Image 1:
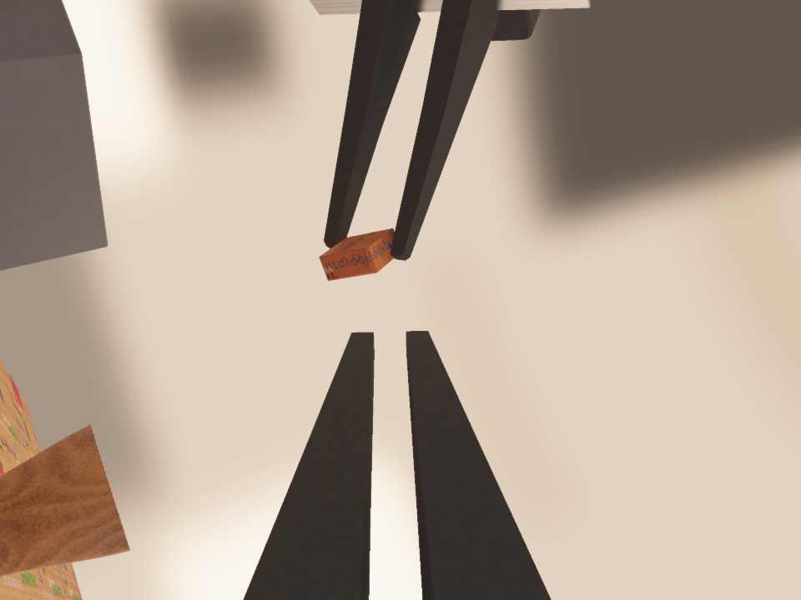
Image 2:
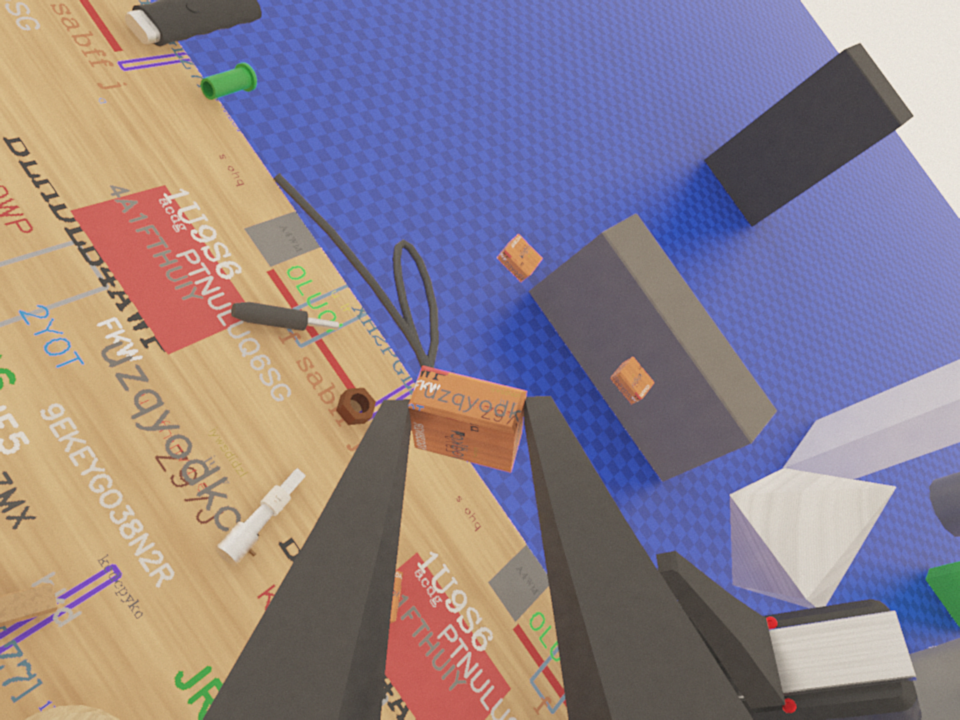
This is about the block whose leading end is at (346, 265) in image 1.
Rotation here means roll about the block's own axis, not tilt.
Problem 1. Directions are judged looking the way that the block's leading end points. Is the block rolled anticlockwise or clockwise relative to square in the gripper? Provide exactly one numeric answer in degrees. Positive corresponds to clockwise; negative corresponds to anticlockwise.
17

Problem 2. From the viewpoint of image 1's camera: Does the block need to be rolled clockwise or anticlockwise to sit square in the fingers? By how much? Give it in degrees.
clockwise, 17 degrees

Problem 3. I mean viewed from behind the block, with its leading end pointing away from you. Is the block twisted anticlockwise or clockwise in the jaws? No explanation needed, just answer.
clockwise
